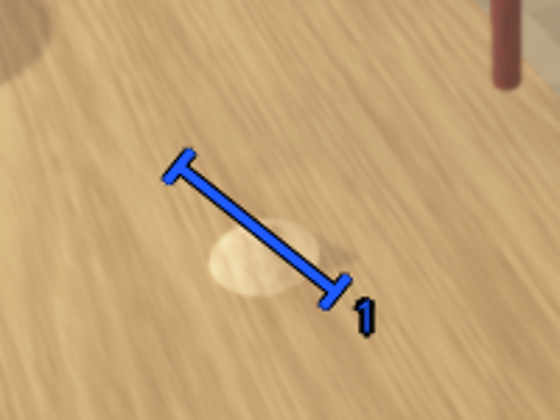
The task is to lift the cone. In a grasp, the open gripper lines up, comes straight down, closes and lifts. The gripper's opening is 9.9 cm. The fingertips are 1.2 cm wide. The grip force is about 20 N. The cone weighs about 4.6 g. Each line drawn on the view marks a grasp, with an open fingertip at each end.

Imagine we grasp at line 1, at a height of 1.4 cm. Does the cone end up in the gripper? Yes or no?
No
